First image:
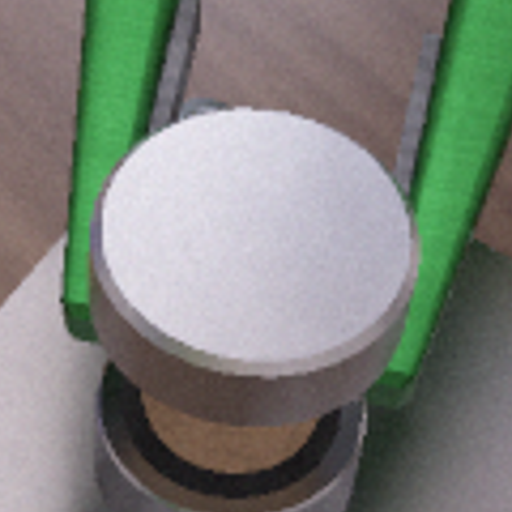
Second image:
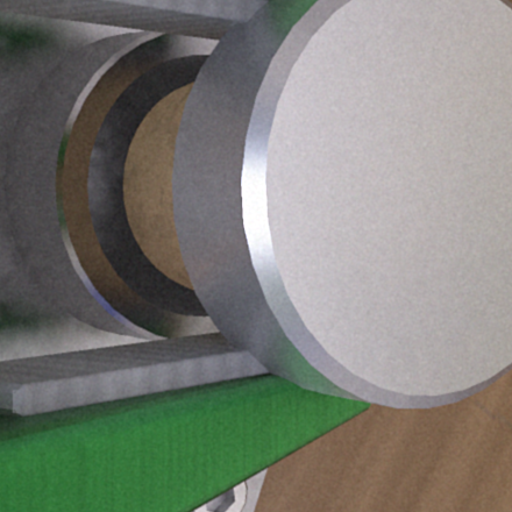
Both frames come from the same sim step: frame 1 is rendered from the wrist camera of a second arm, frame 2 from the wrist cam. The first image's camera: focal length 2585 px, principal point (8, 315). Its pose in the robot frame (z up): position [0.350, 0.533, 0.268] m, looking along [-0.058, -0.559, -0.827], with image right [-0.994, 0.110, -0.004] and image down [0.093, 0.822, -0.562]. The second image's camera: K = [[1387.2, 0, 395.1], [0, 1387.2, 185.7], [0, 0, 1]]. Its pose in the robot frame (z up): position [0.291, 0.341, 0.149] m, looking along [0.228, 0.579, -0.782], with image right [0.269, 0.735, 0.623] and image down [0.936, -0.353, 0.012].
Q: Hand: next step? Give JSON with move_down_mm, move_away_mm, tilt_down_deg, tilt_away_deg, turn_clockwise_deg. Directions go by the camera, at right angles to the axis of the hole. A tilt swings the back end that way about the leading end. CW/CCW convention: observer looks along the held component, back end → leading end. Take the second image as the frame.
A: {"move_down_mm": 0.0, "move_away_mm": -0.1, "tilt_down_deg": 1, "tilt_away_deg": 0, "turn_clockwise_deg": 0}
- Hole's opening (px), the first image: (230, 403)
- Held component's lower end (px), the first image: (231, 396)
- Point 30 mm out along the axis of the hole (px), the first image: (252, 227)
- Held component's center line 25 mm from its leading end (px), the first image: (252, 252)
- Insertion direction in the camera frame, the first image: [0.00, 0.56, 0.83]
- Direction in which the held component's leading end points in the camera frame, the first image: [-0.01, 0.56, 0.83]
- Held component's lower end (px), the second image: (218, 185)
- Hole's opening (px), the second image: (208, 185)
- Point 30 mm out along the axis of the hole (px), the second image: (438, 190)
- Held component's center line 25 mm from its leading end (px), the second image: (408, 185)
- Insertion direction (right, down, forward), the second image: [-0.62, -0.01, 0.78]
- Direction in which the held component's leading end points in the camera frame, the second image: [-0.63, 0.00, 0.78]
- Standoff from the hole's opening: 1.5 mm
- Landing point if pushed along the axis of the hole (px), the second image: (209, 185)
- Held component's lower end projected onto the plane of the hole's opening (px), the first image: (230, 404)
